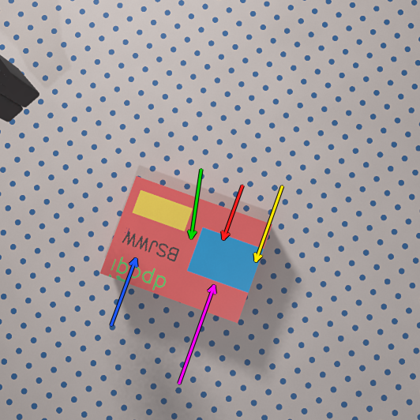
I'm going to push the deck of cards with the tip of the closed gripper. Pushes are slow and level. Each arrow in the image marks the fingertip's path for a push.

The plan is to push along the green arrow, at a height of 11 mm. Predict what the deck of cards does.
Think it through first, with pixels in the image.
The push goes from (201, 169) to (191, 237).
In the image, it goes mostly down.
The center of mass is at (188, 248).
The push's line passes through the center of mass.
Pushing down, through the center of mass, slides it with almost no turn.
Answer: It slides along with almost no turn.
